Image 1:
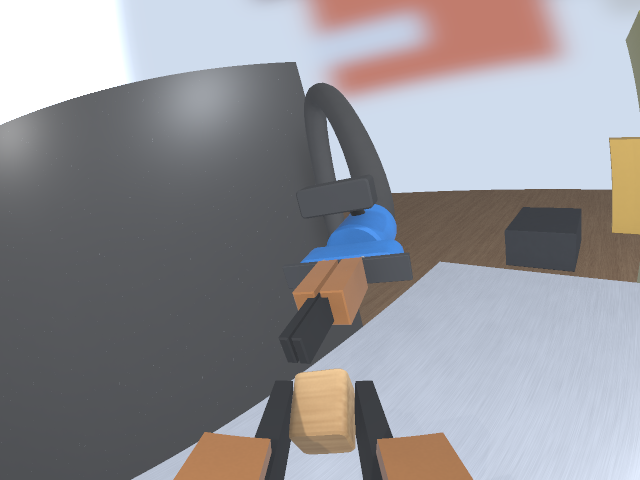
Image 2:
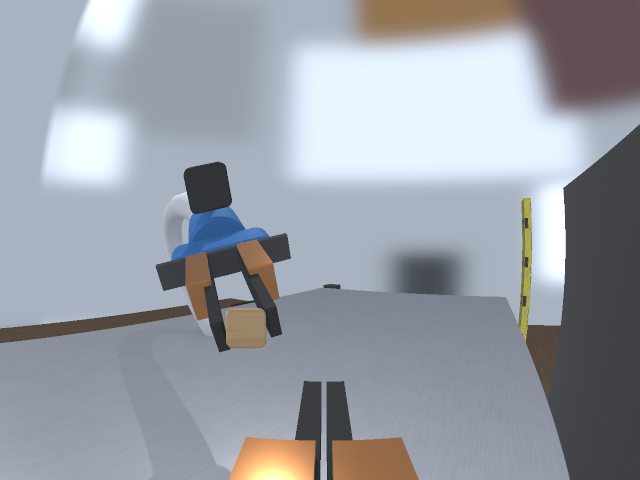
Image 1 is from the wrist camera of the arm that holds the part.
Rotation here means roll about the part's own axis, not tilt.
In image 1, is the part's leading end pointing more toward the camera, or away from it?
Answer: away
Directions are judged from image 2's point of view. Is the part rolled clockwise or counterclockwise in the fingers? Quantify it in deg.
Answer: clockwise, 15°
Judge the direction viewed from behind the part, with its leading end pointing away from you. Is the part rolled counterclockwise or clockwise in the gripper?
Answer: counterclockwise
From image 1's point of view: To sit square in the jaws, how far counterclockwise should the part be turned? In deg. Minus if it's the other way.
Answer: -15
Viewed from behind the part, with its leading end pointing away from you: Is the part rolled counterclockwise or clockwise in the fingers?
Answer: counterclockwise
